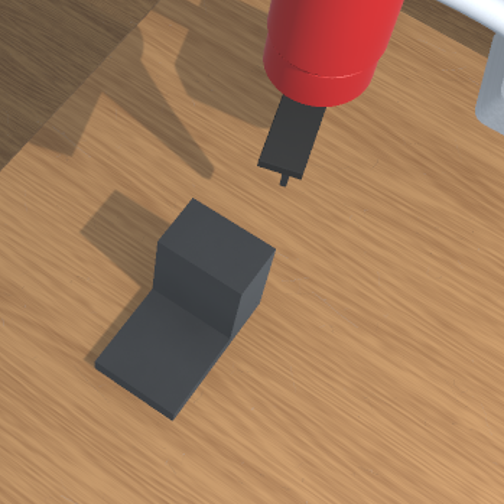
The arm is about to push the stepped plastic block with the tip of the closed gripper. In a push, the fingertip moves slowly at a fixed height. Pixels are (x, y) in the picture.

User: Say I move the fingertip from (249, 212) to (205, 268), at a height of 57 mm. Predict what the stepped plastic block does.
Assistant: It slides along with almost no turn.

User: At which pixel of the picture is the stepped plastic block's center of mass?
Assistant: (200, 290)

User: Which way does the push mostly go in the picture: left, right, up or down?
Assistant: down
